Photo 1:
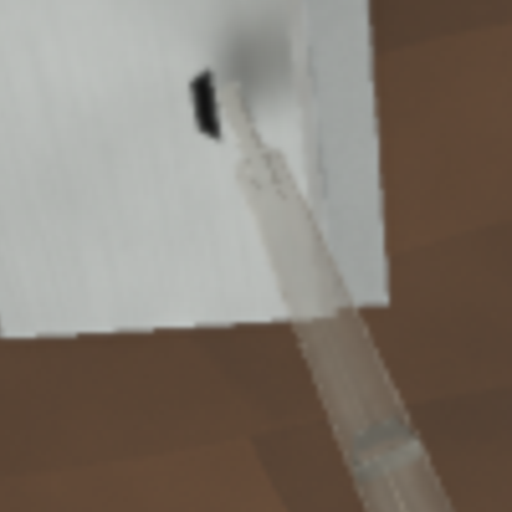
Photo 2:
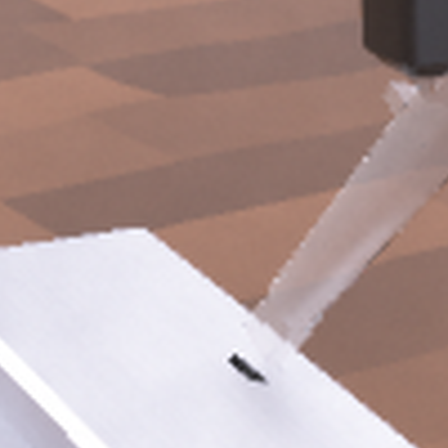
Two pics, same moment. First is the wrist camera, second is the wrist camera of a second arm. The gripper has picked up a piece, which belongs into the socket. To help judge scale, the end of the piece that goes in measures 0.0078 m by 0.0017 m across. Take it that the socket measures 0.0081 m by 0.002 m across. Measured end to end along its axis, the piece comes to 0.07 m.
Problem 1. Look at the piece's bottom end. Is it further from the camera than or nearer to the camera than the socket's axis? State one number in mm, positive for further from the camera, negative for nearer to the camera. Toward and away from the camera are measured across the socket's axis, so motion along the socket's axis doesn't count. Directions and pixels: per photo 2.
2.9
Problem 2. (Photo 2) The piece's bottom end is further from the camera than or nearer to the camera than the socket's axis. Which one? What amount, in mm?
2.9 mm further
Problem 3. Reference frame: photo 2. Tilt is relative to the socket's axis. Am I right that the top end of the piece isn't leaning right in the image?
No
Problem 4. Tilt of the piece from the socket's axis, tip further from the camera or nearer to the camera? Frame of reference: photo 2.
Further
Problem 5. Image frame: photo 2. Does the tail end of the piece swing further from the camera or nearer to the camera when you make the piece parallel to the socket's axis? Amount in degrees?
12° further
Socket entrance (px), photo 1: (205, 106)
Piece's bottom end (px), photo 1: (231, 102)
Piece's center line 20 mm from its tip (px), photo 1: (320, 306)
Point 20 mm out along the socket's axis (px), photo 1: (201, 267)
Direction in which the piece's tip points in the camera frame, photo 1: [-0.40, -0.90, 0.19]
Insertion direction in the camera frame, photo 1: [-0.07, -0.78, 0.62]
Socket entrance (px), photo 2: (245, 369)
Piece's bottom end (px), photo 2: (258, 344)
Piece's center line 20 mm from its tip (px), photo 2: (356, 226)
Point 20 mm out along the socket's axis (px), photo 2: (257, 206)
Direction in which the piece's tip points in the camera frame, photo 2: [-0.45, 0.58, 0.68]
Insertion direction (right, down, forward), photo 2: [0.01, 0.85, 0.53]
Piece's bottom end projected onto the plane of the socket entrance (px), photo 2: (257, 359)
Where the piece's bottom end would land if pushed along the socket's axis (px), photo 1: (231, 87)
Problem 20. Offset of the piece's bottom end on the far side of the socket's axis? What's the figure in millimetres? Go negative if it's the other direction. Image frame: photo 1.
-2.2
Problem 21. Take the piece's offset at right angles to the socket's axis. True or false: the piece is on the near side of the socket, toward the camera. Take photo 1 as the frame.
True
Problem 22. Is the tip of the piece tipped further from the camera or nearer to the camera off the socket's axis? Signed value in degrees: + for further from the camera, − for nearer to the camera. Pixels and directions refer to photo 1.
-23
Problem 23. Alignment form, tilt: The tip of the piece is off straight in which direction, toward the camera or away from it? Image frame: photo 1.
The tip is off straight by 23° toward the camera.
